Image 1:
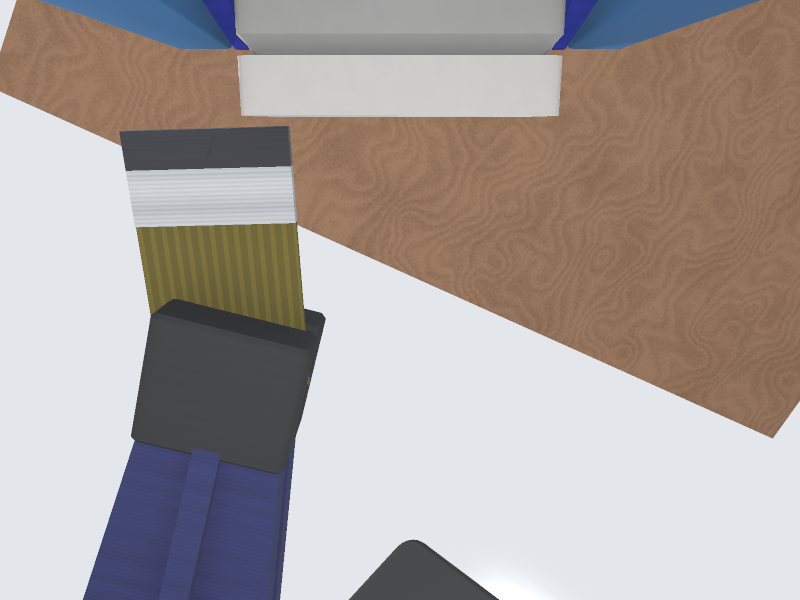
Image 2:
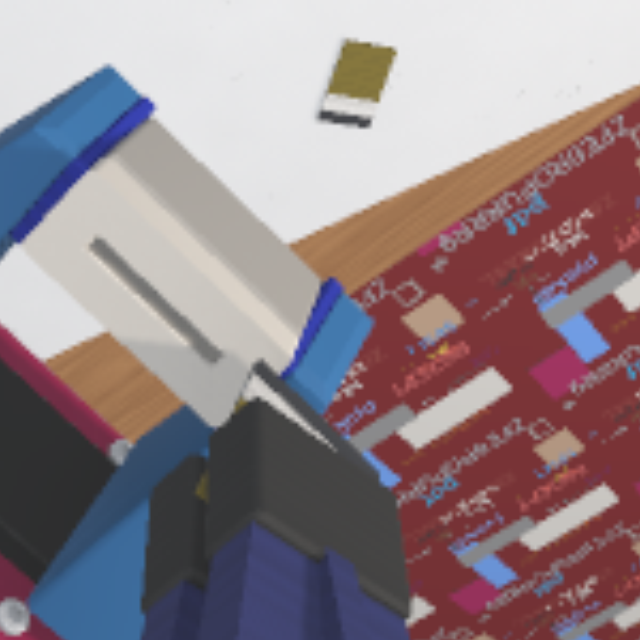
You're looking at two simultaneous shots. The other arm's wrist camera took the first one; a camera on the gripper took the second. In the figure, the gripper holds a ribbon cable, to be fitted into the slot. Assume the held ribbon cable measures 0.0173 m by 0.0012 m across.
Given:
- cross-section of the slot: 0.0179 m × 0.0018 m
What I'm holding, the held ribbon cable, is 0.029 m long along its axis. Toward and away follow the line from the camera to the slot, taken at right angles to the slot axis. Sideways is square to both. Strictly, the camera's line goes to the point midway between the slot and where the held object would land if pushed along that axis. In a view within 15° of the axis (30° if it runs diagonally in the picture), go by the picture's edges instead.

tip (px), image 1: [204, 128]
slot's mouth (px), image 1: [400, 116]
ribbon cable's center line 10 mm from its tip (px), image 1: [216, 224]
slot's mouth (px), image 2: [154, 302]
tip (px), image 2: [317, 419]
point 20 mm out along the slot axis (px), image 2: [96, 386]
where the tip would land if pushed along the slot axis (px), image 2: [319, 414]
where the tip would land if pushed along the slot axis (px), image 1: [203, 116]

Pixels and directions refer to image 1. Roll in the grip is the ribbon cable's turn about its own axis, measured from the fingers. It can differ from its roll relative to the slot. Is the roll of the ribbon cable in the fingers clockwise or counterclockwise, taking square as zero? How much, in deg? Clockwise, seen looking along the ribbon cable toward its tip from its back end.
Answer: 0 degrees

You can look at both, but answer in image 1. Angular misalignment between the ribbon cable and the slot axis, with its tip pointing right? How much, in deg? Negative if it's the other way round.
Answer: -2

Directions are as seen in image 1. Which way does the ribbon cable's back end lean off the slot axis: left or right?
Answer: right

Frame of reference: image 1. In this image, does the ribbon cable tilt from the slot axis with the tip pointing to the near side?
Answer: yes

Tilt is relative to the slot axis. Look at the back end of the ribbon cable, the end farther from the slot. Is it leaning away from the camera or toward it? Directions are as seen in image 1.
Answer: Away

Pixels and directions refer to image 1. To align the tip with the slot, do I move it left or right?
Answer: right

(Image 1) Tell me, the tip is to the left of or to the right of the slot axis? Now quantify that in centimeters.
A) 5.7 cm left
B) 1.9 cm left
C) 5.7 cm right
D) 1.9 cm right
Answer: B

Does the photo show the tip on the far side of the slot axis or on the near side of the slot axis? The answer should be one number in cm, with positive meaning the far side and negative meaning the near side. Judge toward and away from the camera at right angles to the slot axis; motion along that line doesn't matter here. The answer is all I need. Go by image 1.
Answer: 0.7

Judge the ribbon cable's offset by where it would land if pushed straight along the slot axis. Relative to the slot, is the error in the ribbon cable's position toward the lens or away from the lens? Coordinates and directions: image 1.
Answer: Away from the lens

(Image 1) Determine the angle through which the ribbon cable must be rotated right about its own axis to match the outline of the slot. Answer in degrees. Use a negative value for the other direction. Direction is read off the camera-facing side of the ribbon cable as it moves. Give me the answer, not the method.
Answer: 0
